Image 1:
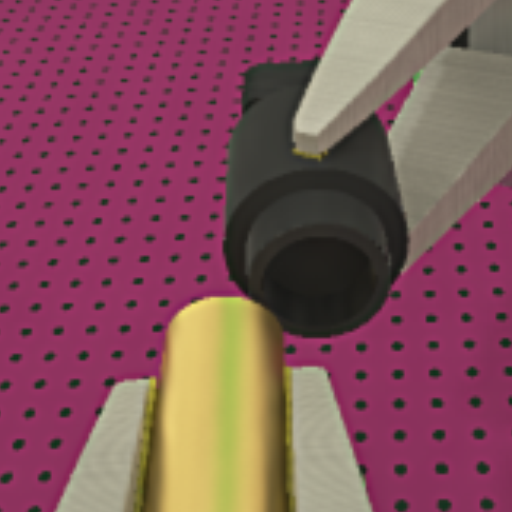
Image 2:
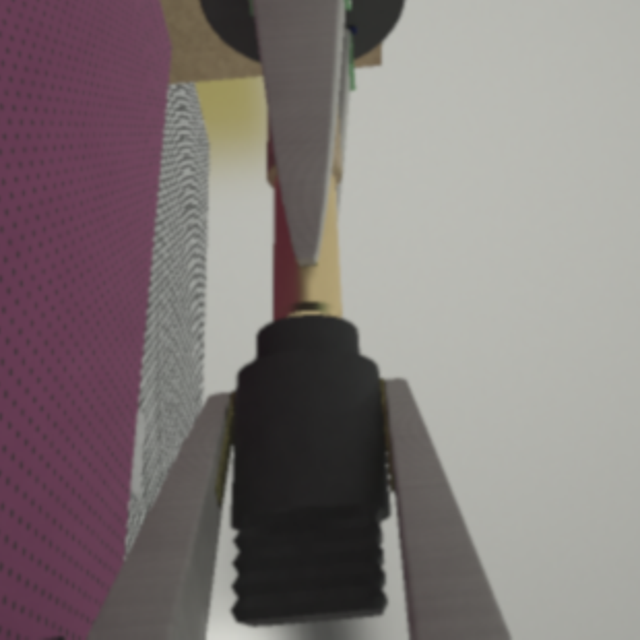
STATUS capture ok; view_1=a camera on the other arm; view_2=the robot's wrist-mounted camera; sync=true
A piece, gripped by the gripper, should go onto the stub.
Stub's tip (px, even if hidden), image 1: [225, 335]

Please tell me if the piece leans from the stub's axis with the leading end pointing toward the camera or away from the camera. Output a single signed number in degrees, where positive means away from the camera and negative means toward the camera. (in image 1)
0.0

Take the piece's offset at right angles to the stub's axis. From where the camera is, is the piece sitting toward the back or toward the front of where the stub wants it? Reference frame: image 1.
front

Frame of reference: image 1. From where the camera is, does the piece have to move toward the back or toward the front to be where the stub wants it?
back
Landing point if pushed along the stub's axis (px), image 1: [322, 321]
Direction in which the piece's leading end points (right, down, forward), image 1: [0.05, 0.41, -0.91]
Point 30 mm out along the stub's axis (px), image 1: [229, 227]
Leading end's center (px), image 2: [307, 334]
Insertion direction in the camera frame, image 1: [0.05, 0.41, -0.91]
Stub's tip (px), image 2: [307, 323]
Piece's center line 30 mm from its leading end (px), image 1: [311, 186]
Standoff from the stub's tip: 9.9 mm
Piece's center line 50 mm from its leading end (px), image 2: [312, 567]

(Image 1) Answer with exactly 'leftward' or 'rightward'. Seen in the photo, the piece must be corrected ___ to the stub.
leftward

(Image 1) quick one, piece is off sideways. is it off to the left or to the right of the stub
to the right
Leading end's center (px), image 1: [319, 283]
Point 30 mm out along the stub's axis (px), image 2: [310, 436]
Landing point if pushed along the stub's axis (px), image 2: [306, 297]
